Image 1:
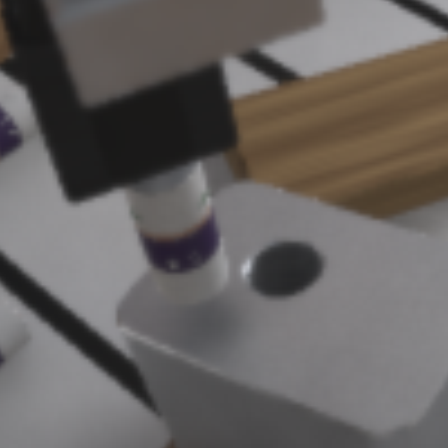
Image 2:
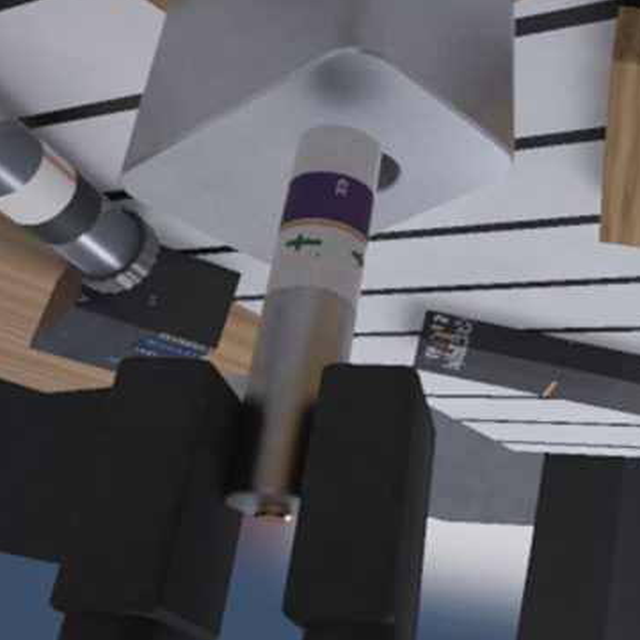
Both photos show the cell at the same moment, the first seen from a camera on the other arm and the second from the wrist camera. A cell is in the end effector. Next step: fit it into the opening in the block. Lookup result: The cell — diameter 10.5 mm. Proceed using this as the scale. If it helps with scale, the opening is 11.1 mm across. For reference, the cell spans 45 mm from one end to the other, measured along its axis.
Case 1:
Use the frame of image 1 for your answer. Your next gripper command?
Swing the cell's rear end 3° to the left and 3° away from the viewer, pivoting on its tip. Shift the cell 1.3 cm to the right and 0.1 cm away from the viewer. Then push it straight in.
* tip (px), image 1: (192, 278)
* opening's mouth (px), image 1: (284, 267)
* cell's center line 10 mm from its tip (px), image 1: (177, 229)
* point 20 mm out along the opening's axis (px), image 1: (253, 165)
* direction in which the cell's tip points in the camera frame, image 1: [0.10, 0.76, 0.64]
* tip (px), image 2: (340, 146)
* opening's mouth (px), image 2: (359, 171)
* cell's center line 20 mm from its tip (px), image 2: (313, 290)
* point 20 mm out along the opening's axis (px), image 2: (345, 300)
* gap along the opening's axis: 0.5 cm
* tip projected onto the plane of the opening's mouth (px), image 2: (344, 115)
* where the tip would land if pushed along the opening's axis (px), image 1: (201, 301)
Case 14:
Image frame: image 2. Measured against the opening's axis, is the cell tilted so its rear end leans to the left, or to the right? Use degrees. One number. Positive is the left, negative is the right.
+2
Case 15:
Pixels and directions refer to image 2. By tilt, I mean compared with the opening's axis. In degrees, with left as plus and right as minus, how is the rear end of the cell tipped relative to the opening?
+2°
